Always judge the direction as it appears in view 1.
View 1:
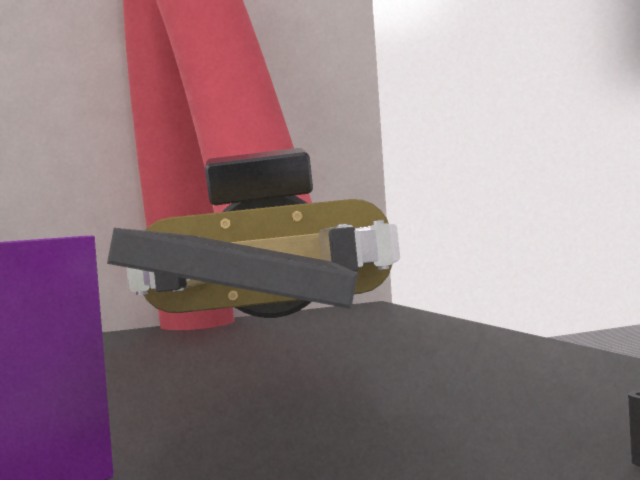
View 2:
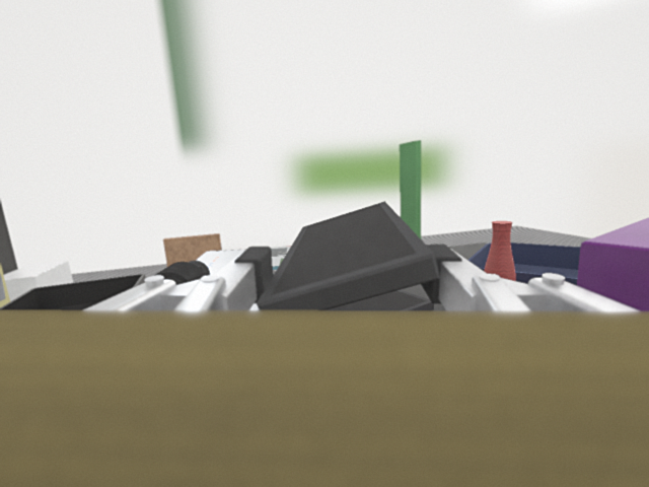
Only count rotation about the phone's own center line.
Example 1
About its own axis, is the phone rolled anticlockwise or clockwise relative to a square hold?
Clockwise
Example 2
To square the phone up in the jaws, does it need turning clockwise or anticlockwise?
Anticlockwise
